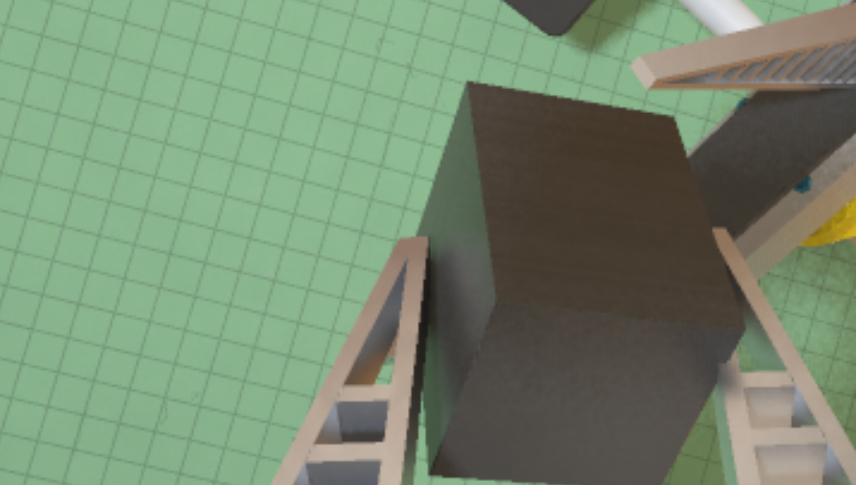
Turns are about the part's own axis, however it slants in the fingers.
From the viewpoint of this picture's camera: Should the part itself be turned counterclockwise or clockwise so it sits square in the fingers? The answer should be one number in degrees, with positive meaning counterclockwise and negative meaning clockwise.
+18.7

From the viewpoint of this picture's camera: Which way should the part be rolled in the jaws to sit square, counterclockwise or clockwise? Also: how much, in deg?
counterclockwise, 18.7 degrees

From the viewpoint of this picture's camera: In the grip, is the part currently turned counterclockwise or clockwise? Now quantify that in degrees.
clockwise, 18.7 degrees
